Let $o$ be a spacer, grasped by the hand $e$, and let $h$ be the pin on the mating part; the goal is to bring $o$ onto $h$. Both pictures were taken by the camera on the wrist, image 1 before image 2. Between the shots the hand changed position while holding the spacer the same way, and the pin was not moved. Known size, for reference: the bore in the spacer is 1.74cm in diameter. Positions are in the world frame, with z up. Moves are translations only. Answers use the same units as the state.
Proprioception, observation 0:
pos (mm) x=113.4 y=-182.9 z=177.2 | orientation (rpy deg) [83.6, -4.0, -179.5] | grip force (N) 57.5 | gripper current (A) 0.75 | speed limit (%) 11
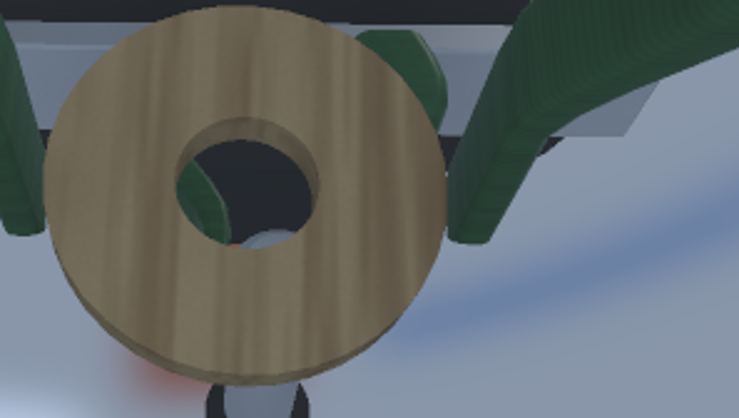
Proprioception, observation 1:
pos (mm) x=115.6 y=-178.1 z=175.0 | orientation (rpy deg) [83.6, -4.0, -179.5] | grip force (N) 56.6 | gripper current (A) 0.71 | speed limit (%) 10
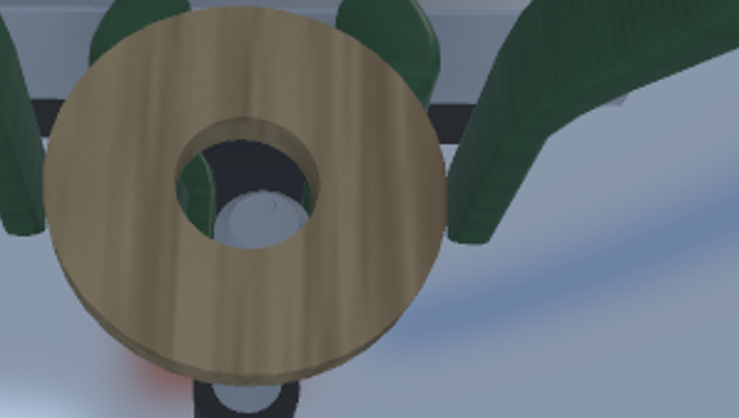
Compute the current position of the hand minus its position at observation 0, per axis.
x=2.2 y=4.8 z=-2.2

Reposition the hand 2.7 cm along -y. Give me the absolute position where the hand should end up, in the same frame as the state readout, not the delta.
x=115.6 y=-205.1 z=175.0
